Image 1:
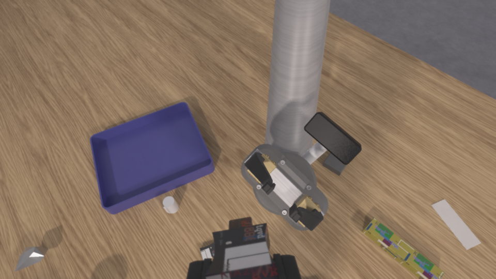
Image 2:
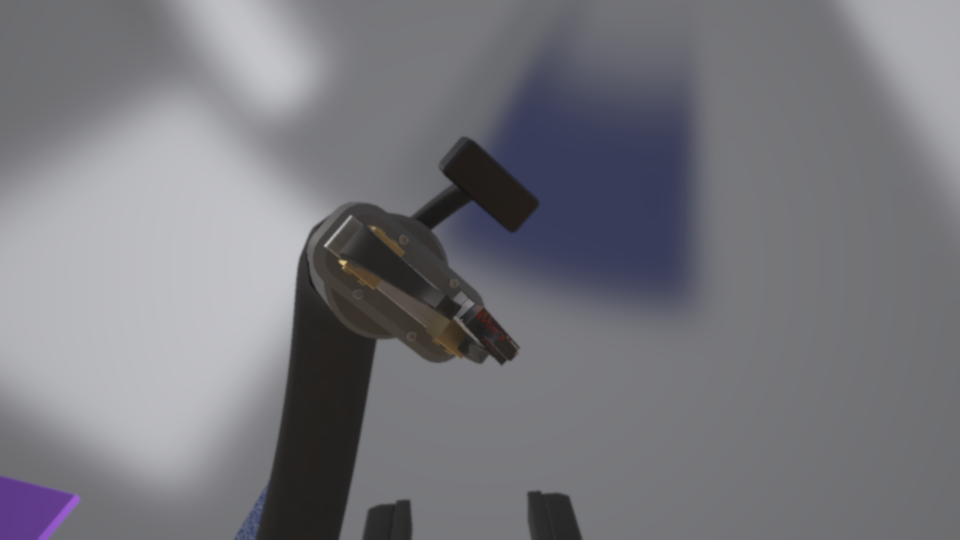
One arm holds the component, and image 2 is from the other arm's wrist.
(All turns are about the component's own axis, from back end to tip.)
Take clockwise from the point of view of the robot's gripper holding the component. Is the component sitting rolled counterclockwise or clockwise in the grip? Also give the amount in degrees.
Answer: counterclockwise, 7 degrees
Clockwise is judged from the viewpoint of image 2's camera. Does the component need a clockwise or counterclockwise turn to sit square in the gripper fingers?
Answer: counterclockwise
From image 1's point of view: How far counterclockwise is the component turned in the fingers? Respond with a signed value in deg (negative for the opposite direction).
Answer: 7
